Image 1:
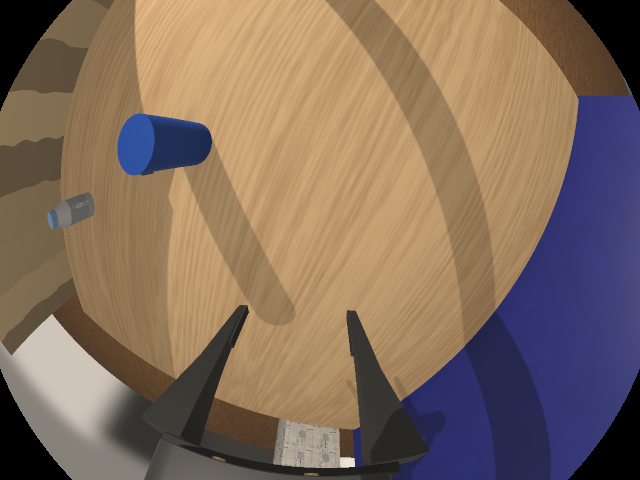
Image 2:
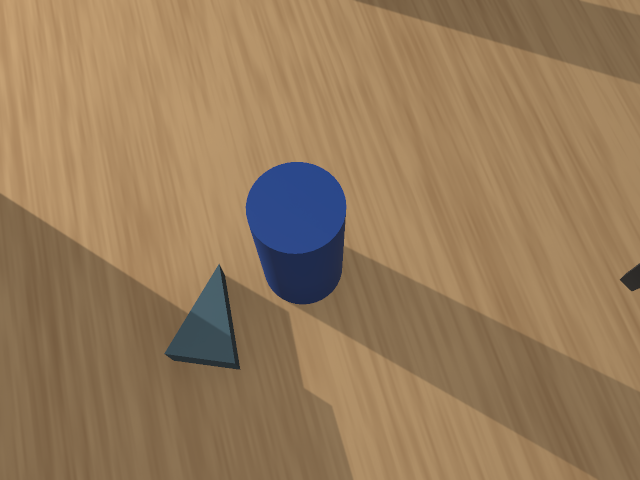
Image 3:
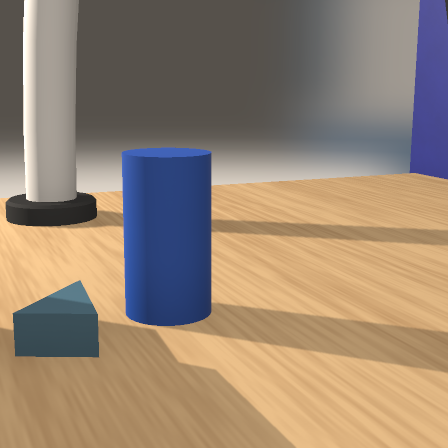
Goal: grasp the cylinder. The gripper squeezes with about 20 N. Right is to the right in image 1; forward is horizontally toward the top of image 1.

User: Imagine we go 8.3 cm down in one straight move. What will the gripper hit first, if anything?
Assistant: Nothing
